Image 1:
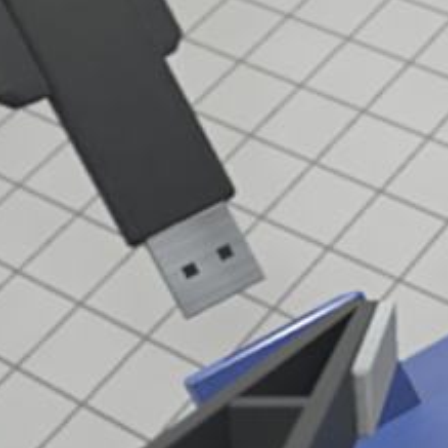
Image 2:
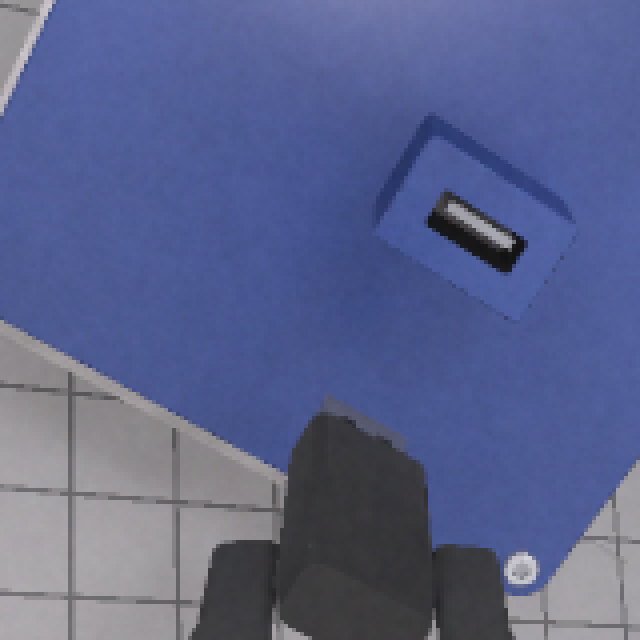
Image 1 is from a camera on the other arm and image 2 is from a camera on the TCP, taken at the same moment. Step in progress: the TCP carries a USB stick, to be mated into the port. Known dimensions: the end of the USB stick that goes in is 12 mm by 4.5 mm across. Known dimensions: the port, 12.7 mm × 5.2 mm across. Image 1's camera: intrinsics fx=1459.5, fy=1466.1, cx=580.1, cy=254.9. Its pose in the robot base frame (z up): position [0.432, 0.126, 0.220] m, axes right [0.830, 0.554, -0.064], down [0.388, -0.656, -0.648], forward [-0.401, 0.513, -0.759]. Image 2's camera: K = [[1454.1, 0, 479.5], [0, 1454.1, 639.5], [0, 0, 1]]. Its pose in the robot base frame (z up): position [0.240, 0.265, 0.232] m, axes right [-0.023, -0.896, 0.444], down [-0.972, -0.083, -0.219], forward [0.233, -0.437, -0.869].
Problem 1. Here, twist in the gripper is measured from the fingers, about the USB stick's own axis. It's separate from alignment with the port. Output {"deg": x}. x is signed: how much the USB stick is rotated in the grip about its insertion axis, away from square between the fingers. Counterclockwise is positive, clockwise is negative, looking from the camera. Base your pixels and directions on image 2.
{"deg": -29}

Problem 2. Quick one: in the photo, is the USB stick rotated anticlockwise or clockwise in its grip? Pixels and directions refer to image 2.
It's rotated clockwise in its grip.

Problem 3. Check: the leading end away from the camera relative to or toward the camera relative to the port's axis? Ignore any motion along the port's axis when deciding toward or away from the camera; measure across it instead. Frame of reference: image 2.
Away

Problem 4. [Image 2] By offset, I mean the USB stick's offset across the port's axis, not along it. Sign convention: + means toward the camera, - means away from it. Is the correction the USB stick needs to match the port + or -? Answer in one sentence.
The correction is +.

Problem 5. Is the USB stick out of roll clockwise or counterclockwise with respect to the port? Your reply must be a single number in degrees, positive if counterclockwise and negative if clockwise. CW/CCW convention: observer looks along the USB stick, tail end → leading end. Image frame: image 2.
1
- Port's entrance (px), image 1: (270, 335)
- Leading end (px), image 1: (225, 299)
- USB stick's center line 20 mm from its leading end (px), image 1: (155, 170)
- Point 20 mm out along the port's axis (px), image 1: (189, 187)
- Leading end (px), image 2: (359, 429)
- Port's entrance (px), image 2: (476, 233)
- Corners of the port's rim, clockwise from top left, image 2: (445, 188), (529, 242), (507, 276), (423, 224)
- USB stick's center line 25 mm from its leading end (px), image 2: (357, 508)
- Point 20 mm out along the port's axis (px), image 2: (487, 277)
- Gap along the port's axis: 6 mm
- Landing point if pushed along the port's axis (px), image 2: (359, 412)
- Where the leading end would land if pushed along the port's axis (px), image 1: (246, 337)
